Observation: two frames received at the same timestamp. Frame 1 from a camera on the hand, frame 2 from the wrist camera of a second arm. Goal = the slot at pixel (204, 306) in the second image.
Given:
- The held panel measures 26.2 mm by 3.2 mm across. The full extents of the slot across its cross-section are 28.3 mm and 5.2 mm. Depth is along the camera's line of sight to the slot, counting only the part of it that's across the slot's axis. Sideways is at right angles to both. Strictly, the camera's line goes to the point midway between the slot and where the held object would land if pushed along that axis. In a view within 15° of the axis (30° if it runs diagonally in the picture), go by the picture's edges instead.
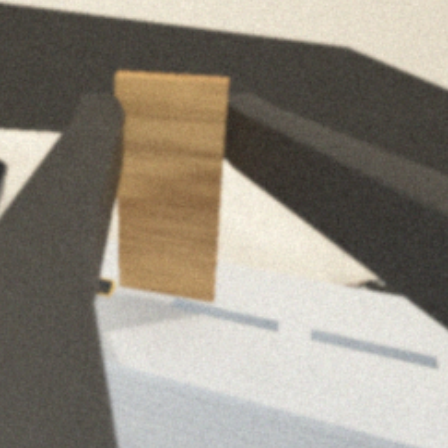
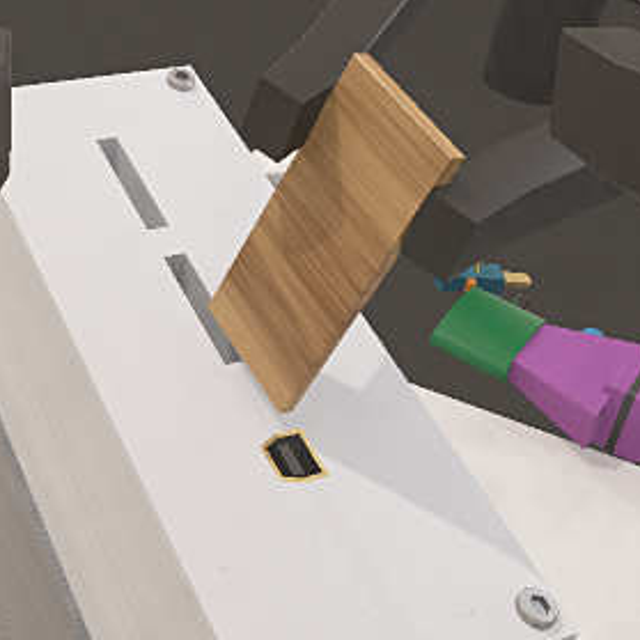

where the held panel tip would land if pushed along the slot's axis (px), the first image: (165, 302)
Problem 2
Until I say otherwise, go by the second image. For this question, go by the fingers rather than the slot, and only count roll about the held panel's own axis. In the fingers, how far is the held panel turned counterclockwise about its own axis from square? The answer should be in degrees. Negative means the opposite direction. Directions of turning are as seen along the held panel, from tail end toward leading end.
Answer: -20
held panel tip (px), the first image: (166, 291)
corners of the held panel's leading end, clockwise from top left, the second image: (206, 307), (219, 305), (292, 411), (279, 414)
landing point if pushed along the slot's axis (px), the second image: (243, 368)
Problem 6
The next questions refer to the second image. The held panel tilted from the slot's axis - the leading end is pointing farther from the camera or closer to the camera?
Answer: closer
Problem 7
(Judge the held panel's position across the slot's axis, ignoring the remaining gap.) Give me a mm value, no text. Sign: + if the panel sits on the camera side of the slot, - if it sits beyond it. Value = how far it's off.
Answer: 11
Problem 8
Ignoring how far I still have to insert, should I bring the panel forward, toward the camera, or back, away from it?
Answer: I should bring it back.
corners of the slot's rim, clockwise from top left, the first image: (173, 297), (279, 321), (278, 332), (169, 307)
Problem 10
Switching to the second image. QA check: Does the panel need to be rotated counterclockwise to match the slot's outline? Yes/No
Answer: No
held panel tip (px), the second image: (248, 358)
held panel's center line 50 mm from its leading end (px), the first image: (169, 129)
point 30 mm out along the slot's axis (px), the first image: (232, 211)
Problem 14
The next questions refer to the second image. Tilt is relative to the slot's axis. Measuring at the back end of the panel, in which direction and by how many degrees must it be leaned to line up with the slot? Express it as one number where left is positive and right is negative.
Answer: +7°
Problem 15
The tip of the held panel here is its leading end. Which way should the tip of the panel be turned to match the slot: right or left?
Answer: Right
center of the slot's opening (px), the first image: (223, 314)
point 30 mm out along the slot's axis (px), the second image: (244, 202)
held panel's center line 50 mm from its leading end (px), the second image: (368, 166)
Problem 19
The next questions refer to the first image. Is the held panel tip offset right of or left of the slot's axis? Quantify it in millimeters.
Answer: left, 16 mm
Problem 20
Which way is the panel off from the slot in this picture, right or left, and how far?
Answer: Left, 16 mm
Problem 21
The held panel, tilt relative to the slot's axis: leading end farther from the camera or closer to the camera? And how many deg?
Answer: farther, 10°
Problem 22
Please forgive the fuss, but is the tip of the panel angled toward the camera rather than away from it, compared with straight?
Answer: No
